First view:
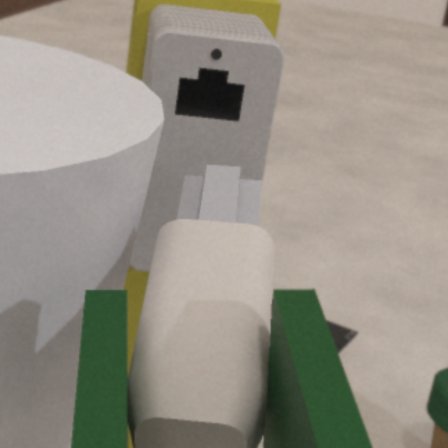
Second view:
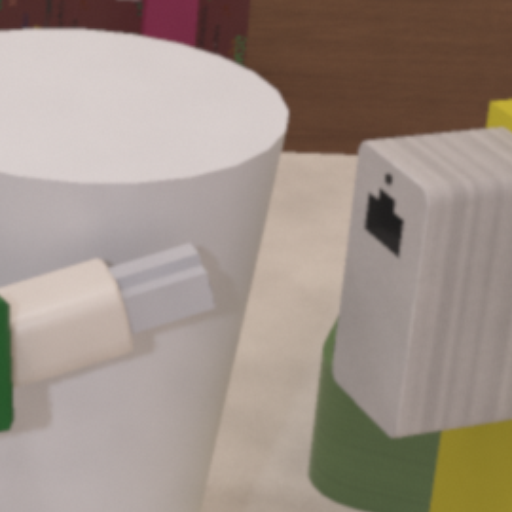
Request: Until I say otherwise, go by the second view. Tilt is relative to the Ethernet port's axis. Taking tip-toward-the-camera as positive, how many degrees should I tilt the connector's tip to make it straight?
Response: -14 degrees
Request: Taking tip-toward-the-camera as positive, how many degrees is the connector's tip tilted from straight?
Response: 14 degrees
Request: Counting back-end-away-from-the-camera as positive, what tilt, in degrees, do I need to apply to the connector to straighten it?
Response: -14 degrees
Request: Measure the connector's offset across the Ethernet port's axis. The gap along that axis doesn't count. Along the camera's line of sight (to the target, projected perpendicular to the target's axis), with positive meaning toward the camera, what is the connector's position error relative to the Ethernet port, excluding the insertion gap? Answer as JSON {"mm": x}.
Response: {"mm": -2.7}
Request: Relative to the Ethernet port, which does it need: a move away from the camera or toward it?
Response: toward
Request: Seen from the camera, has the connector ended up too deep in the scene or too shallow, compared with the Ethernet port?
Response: Too deep
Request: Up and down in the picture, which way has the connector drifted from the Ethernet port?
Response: Down
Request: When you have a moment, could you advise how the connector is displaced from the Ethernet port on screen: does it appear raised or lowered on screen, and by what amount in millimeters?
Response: Lowered, 5.1 mm
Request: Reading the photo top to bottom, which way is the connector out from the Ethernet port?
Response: Toward the bottom
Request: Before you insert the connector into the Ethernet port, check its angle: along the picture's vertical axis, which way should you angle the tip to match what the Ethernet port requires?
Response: Down
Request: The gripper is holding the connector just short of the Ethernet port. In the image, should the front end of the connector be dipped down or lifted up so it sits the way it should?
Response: down
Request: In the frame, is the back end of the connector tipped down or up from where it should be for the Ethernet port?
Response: down
